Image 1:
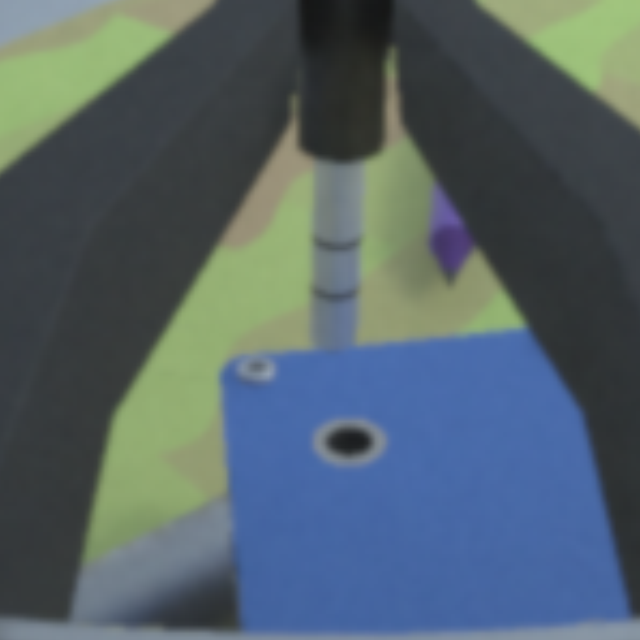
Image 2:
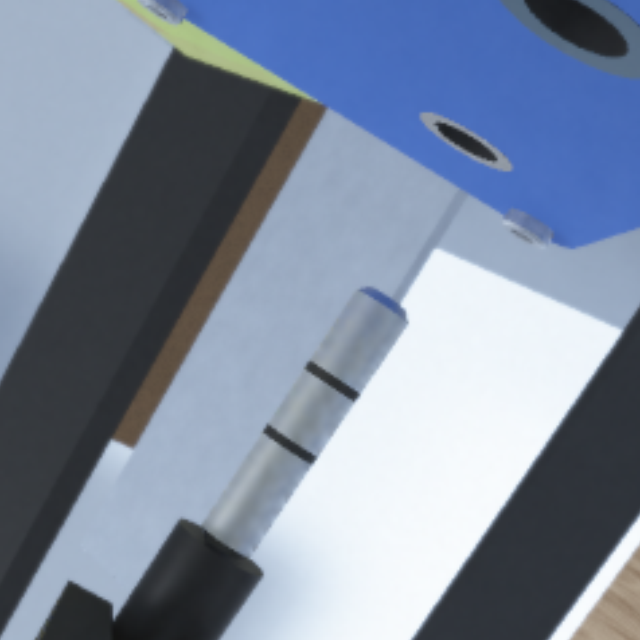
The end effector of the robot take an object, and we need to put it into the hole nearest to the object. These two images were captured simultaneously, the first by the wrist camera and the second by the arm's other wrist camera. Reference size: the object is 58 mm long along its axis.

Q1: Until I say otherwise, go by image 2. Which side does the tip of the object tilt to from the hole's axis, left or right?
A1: Right
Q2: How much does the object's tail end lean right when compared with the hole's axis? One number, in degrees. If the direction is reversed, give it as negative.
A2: -2
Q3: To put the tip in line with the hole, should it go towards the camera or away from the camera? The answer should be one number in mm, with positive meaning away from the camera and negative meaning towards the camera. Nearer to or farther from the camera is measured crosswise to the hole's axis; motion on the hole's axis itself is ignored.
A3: -3
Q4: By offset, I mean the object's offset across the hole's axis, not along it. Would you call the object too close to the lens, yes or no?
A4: No
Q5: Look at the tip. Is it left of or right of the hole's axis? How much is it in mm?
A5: Right, 1 mm
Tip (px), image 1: x=332, y=342
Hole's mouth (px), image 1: x=349, y=441
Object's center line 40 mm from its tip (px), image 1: x=343, y=67
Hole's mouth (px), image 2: x=466, y=141
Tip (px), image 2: x=387, y=298
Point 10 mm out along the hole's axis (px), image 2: x=405, y=241
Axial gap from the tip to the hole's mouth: 15 mm
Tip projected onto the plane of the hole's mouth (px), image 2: x=475, y=156
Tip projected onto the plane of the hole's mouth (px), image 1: x=334, y=427
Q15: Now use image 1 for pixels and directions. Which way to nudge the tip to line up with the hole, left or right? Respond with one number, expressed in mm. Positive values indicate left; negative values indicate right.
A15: -2
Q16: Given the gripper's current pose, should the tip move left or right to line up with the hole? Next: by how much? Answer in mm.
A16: Right, 2 mm
